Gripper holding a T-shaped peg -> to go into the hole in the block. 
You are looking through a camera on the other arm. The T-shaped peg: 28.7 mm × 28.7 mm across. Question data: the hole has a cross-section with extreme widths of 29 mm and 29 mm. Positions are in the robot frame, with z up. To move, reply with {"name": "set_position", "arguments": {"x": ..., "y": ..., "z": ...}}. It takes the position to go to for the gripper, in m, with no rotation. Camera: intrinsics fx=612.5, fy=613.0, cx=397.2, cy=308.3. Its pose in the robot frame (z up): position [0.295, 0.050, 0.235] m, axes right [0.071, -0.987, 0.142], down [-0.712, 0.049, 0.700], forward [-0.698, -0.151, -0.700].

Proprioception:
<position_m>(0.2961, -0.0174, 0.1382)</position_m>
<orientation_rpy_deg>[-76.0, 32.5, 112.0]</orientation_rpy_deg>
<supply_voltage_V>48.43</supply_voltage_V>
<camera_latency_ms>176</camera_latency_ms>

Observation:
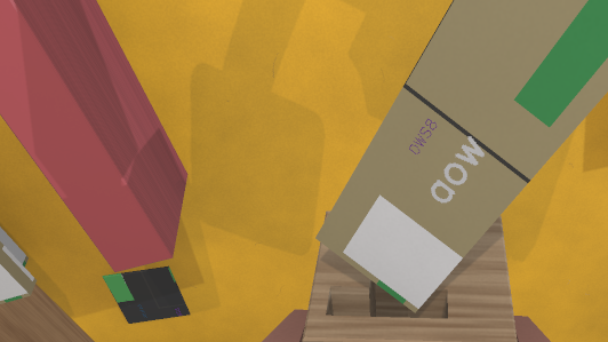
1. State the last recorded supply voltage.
48.43 V

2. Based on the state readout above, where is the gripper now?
(0.2961, -0.0174, 0.1382)
